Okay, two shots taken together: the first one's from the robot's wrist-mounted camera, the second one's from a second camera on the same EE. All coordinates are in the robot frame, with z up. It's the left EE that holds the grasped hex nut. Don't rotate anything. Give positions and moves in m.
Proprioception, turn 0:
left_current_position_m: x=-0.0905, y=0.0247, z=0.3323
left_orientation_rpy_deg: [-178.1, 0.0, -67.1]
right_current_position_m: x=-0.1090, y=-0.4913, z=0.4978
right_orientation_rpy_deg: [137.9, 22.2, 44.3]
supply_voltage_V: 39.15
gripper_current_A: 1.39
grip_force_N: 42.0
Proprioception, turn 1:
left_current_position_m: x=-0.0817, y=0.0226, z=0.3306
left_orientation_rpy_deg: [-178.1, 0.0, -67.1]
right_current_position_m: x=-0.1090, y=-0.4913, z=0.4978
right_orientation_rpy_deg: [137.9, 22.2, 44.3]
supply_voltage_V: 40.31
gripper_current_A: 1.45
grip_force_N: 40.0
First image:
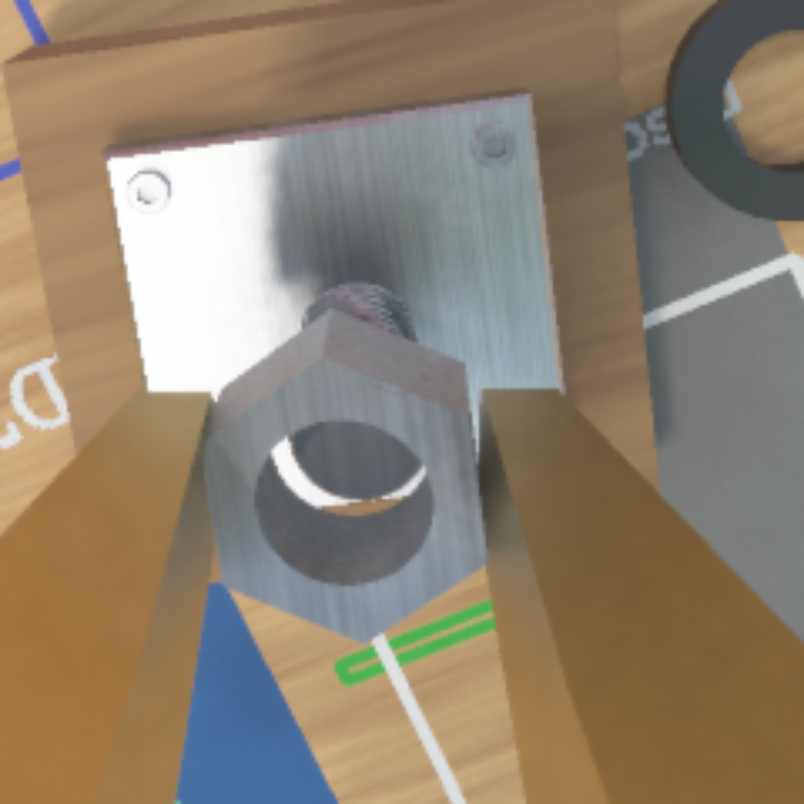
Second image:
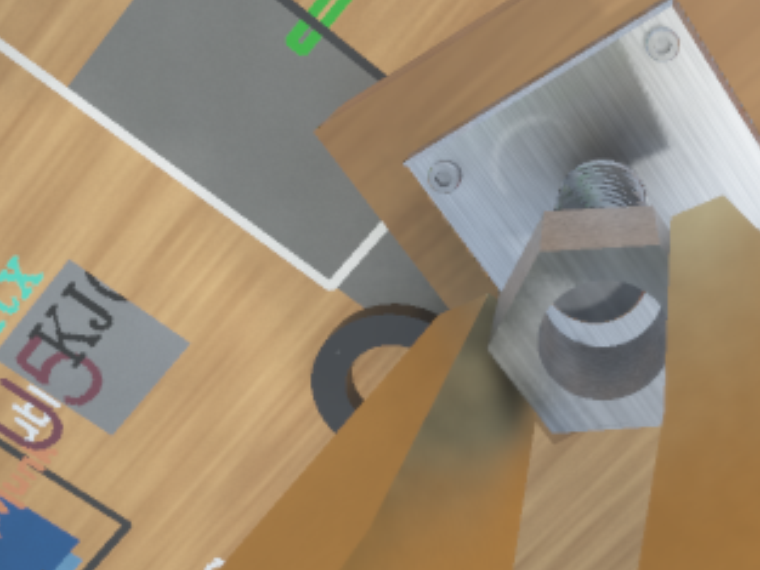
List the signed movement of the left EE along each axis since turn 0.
x=0.0088, y=-0.0021, z=-0.0017
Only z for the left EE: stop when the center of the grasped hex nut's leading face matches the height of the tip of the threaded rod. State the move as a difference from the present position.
x=0.0000, y=0.0000, z=-0.0033
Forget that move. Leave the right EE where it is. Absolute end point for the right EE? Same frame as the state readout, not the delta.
x=-0.1090, y=-0.4913, z=0.4978
